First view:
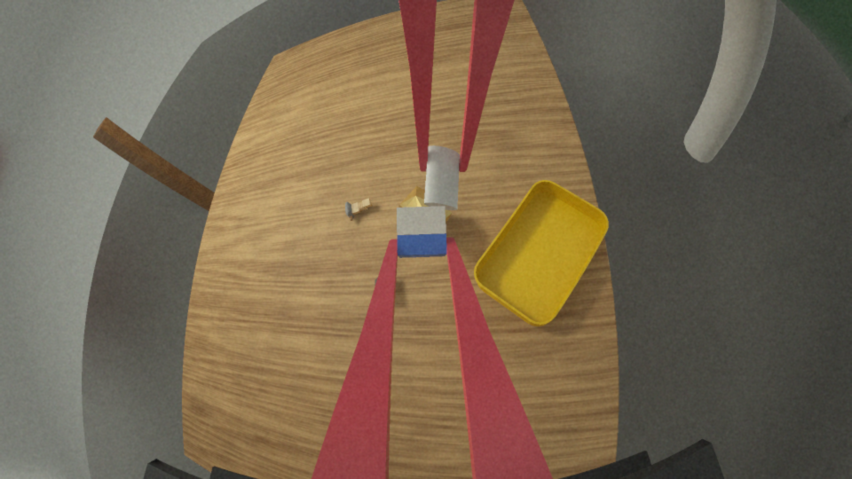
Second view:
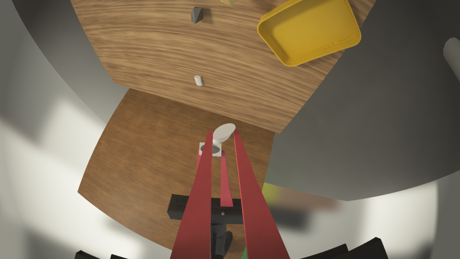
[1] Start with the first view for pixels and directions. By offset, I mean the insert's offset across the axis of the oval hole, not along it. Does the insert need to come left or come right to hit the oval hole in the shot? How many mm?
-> Left, 11.0 mm
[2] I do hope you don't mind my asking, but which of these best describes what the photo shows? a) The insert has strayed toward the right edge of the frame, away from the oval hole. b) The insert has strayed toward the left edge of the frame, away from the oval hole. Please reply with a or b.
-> a
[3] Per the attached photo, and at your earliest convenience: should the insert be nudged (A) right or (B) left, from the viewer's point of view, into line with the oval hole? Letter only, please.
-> B
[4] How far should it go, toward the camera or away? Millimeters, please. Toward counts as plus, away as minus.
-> +13.0 mm
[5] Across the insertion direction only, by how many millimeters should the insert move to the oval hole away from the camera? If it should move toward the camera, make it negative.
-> -13.0 mm
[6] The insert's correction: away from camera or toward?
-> Toward the camera.
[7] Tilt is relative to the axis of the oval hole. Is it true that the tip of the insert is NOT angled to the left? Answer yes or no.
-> no
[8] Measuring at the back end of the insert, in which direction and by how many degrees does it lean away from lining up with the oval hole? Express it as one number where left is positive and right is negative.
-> -5.9°
